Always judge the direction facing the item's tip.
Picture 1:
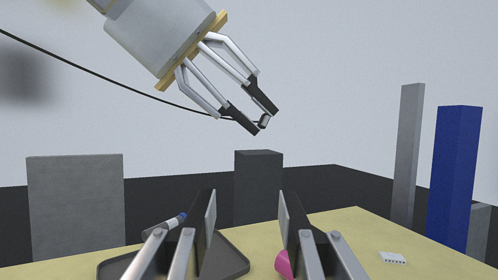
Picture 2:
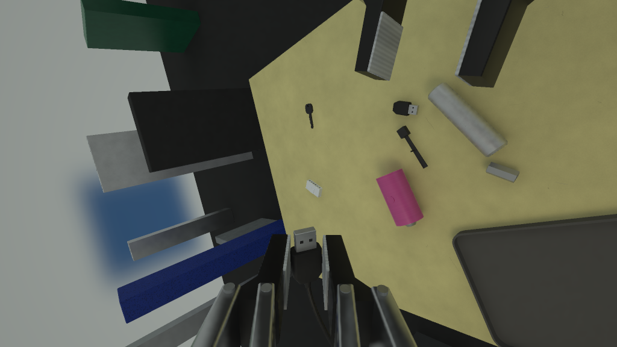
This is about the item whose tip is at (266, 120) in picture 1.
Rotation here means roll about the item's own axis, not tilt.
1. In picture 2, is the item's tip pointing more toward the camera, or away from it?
Toward
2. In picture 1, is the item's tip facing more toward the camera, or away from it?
Toward
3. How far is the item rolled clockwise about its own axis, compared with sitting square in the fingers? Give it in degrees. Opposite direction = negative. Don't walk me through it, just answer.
-18
